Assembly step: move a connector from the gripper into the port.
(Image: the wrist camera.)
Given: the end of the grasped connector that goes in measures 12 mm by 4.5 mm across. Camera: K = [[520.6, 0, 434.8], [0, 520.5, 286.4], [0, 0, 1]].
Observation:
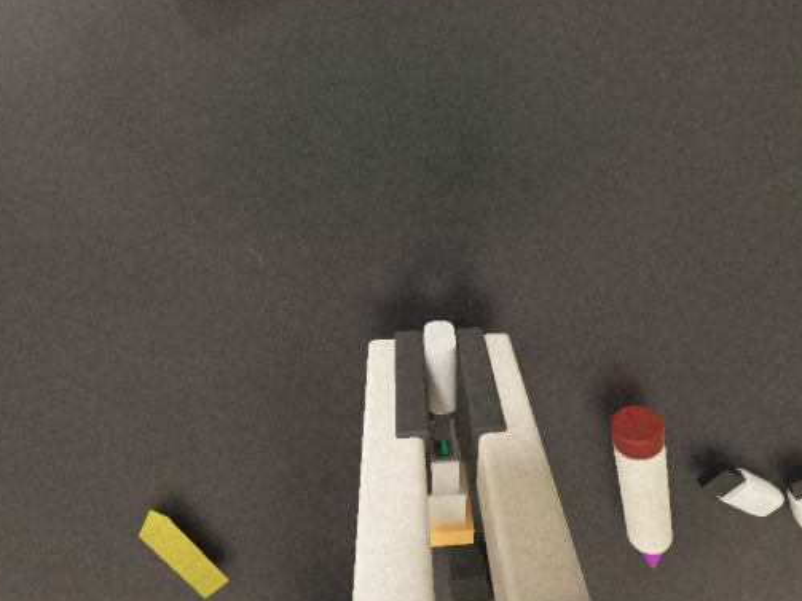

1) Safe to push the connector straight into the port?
Yes. It's lined up and straight, so guide it straight in.
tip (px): (441, 425)
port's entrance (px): (441, 440)
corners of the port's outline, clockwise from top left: (431, 425), (447, 424), (450, 455), (434, 456)
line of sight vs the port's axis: 41°
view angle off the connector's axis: 42°
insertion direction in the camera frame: [0.01, 0.84, 0.54]
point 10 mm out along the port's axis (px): (441, 417)
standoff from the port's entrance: 6.2 mm
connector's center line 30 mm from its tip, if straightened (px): (440, 348)
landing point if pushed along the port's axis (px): (441, 439)
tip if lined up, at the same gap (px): (441, 425)
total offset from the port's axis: 0.2 mm
